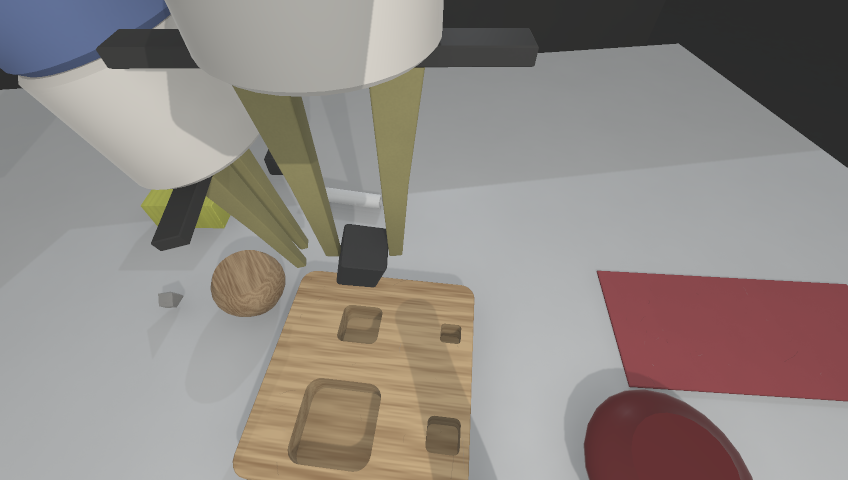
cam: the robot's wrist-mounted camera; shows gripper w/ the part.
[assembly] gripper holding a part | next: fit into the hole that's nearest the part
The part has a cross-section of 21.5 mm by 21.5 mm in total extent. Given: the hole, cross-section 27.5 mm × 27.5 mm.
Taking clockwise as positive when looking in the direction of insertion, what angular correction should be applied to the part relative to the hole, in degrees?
8°

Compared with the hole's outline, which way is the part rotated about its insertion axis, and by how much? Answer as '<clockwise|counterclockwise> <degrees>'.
counterclockwise 8

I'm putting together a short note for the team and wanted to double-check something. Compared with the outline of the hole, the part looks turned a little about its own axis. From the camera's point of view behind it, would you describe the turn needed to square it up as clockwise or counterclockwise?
Clockwise

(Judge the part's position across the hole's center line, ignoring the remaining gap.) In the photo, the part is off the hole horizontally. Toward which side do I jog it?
The left side

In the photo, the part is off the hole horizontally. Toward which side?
The right side

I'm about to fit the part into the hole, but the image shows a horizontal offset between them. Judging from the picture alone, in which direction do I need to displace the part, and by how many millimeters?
Left, 7 mm.

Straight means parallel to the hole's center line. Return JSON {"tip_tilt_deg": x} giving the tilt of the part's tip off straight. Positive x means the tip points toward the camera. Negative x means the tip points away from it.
{"tip_tilt_deg": -22}

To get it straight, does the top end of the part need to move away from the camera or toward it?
Away

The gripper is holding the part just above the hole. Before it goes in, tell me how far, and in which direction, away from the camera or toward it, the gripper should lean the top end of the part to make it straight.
22 degrees, away from the camera

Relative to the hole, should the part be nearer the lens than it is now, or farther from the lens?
Farther

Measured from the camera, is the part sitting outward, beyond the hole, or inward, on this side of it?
Inward

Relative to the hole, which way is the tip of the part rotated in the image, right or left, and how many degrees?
Left, 9 degrees

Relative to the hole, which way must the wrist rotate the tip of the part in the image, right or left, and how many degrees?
Right, 9 degrees

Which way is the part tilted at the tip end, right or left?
Left
